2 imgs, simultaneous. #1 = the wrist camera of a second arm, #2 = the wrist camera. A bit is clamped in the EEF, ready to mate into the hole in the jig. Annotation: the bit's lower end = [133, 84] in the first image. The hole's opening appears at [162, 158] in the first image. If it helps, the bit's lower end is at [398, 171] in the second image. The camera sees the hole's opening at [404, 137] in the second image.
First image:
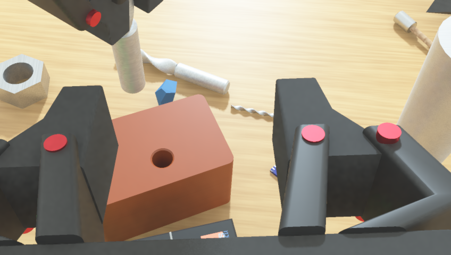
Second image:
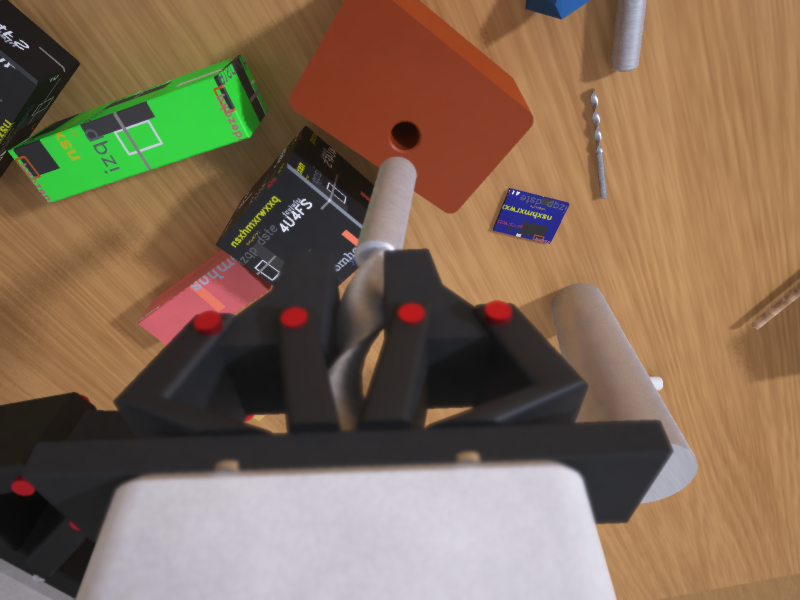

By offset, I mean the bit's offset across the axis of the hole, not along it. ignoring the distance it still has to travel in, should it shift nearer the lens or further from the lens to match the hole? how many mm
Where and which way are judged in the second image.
further from the lens, 9.7 mm
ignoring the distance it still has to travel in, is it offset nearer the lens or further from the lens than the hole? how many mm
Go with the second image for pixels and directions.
nearer the lens, 9.7 mm
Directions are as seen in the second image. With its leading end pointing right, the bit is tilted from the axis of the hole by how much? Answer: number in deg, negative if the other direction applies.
5
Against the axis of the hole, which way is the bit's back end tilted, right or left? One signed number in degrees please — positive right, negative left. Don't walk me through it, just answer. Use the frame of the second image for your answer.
-5
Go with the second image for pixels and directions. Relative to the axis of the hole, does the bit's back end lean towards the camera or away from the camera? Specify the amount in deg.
7 deg away
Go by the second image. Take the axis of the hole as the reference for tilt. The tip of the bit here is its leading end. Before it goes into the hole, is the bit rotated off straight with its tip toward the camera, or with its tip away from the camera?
It's rotated with its tip toward the camera.
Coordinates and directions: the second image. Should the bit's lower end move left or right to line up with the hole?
right
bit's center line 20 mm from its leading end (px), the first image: [128, 57]
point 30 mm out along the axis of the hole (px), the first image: [157, 125]
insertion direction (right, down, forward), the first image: [-0.03, 0.59, 0.81]
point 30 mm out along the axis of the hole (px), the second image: [403, 169]
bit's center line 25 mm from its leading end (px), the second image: [385, 222]
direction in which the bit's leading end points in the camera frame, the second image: [0.12, -0.68, 0.72]
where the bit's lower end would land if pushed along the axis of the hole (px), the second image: [402, 111]
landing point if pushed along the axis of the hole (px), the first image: [146, 150]
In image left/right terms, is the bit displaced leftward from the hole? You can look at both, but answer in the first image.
Yes
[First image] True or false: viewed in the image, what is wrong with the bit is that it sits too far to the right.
False
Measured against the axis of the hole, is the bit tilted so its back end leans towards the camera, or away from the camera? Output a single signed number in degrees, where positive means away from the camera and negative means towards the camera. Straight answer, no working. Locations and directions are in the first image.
-8
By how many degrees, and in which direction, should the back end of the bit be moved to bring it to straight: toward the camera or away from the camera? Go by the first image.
8°, away from the camera
